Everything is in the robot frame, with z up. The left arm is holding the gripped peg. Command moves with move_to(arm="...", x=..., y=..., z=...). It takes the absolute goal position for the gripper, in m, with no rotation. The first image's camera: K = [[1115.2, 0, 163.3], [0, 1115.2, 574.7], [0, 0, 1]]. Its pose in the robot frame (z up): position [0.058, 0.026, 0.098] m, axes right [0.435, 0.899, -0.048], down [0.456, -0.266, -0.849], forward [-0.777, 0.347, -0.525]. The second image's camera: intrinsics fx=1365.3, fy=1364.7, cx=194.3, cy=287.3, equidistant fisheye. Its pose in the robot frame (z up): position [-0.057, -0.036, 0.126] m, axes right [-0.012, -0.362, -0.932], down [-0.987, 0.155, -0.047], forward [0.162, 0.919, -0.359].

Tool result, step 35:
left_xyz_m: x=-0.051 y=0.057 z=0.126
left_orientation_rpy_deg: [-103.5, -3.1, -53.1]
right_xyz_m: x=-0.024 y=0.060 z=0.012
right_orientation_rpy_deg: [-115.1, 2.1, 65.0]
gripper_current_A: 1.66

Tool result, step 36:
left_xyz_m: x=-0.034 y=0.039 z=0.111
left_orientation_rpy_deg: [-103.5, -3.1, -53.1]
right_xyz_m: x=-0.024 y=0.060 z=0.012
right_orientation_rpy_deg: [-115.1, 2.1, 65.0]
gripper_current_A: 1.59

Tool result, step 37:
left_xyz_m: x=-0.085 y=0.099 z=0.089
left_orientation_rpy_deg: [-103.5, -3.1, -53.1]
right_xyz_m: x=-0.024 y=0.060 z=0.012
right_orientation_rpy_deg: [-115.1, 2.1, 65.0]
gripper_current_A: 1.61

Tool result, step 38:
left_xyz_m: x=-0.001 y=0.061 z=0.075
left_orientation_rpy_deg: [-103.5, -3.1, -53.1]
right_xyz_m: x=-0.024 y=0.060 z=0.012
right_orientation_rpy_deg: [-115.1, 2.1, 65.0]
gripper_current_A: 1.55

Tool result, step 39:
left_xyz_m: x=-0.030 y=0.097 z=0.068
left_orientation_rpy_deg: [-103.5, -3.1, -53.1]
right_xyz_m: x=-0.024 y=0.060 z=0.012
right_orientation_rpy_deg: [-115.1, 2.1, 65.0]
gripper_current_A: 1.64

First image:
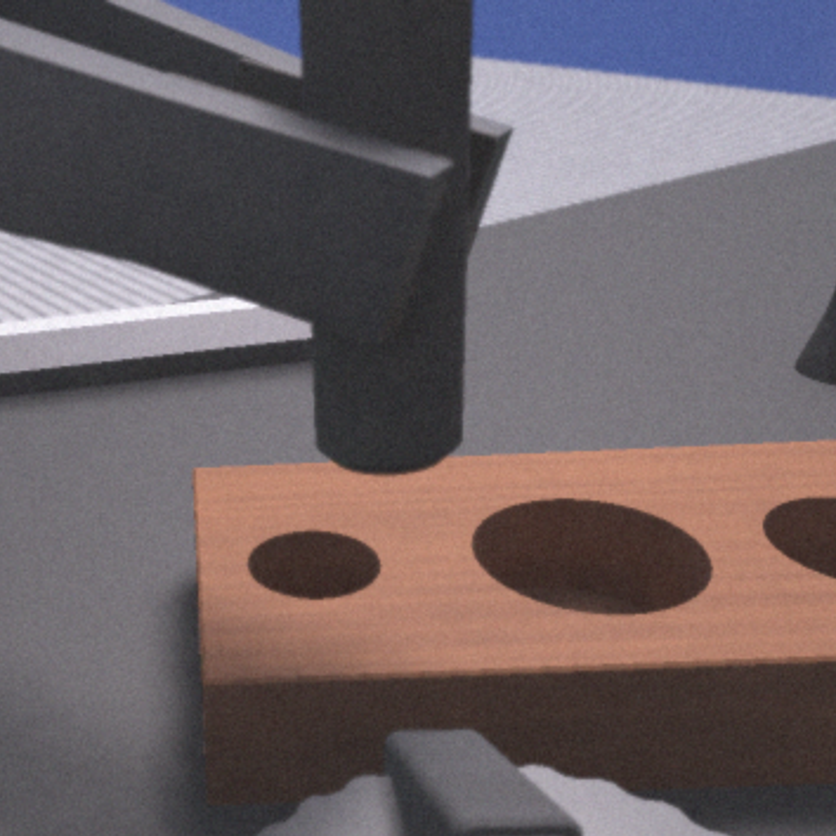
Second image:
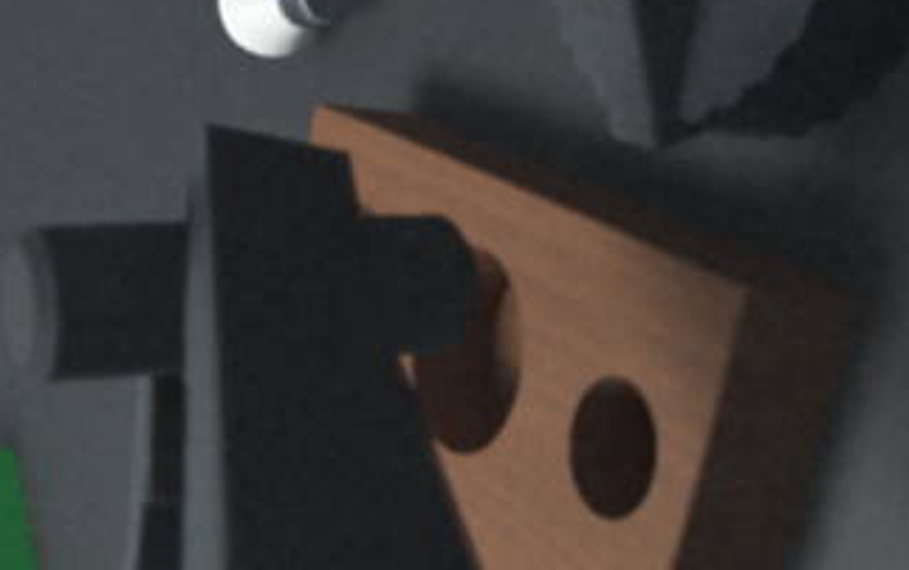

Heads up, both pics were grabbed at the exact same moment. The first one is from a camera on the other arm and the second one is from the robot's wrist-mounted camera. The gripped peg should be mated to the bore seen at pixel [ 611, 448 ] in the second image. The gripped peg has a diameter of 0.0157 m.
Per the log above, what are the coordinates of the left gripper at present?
x=-0.030 y=0.097 z=0.068

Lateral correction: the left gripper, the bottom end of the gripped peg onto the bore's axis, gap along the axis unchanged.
move_to(arm="left", x=-0.049, y=0.100, z=0.068)
